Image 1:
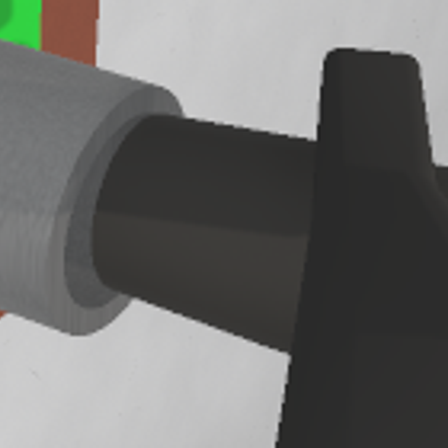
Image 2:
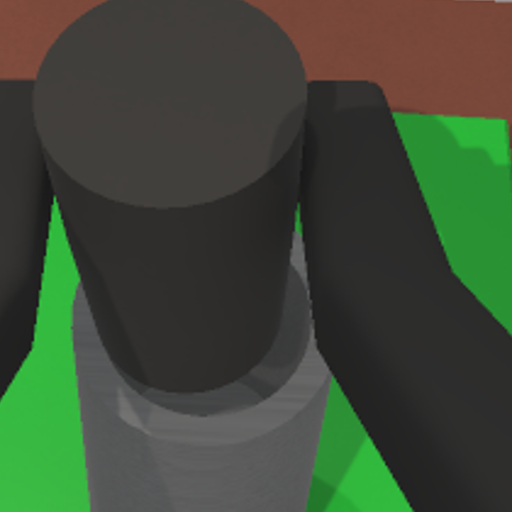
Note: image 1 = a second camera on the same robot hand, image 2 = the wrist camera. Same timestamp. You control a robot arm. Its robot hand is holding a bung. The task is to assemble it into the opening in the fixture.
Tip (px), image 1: (141, 201)
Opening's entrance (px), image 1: (123, 210)
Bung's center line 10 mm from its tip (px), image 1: (229, 224)
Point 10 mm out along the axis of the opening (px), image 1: (208, 238)
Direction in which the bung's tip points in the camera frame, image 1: [-0.94, -0.20, 0.28]
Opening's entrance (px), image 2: (206, 314)
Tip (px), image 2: (188, 303)
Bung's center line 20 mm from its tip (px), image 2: (179, 193)
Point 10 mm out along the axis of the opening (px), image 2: (208, 264)
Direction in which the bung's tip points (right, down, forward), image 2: [0.01, 0.67, 0.74]
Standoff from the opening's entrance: 2.1 mm
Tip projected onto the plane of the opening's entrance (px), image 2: (188, 314)
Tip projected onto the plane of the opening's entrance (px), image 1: (123, 195)

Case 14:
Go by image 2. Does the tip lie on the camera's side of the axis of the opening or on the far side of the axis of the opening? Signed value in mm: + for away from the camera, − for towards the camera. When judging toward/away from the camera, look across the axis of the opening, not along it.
0.0

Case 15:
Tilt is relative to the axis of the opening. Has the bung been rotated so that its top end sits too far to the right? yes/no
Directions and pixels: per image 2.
no

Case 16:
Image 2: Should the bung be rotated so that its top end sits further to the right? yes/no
yes
